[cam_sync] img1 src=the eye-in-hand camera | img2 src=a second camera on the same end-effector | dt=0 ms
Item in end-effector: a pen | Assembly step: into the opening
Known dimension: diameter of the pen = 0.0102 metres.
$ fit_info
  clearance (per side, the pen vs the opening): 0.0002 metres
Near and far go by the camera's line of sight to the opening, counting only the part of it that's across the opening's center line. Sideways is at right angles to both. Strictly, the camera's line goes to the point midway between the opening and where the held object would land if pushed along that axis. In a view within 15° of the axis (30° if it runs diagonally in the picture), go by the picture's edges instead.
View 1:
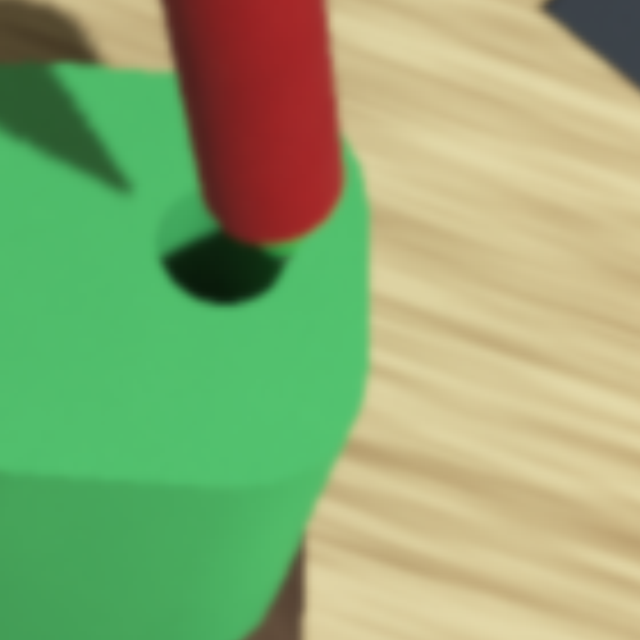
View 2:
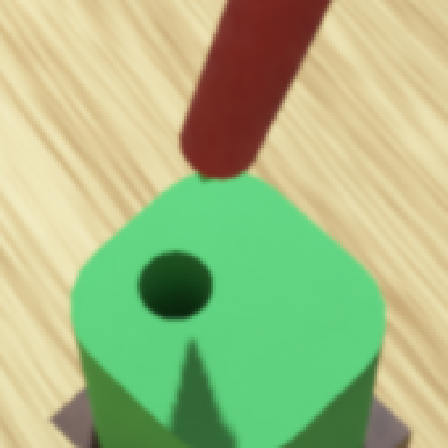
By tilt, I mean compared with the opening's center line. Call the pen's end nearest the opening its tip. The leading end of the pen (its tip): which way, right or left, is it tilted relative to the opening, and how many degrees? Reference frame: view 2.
Left, 9°

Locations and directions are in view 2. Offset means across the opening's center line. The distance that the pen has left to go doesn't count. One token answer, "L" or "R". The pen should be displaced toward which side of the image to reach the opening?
L

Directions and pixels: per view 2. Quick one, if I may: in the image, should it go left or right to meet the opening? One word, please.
left

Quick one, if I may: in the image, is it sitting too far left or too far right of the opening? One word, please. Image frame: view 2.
right

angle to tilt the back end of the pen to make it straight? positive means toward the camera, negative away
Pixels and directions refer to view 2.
-8°

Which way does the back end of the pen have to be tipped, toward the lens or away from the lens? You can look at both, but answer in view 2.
Away from the lens

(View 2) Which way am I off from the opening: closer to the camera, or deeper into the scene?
Deeper into the scene.
